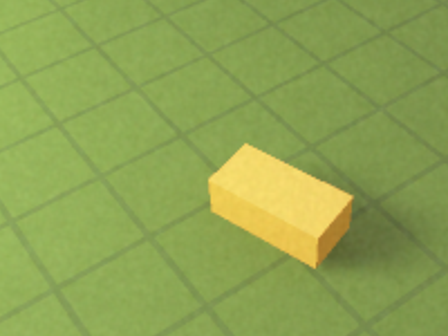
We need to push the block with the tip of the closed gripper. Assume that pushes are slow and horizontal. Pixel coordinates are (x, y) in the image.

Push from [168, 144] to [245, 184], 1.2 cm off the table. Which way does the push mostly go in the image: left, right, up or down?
right

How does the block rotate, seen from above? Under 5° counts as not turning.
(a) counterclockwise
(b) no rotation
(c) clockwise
b
